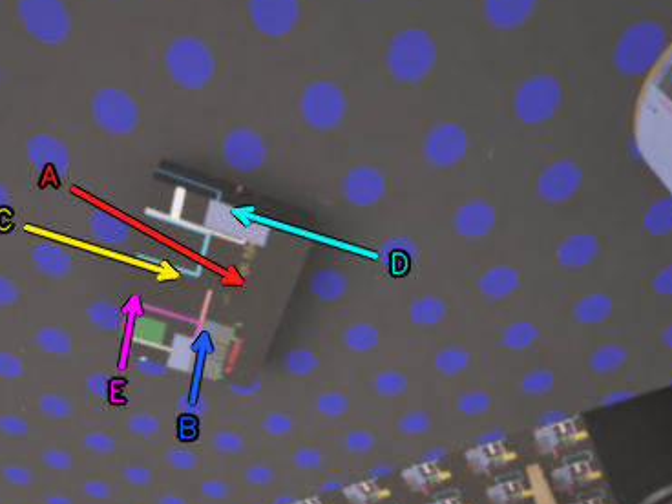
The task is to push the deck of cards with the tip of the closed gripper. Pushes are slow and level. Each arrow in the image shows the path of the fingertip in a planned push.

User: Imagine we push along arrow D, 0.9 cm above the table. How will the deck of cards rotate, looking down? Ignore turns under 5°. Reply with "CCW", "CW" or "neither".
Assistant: CCW

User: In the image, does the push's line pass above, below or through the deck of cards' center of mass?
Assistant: Above it

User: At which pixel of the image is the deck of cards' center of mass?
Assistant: [211, 287]

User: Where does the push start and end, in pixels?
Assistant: From [375, 255] to [235, 211]
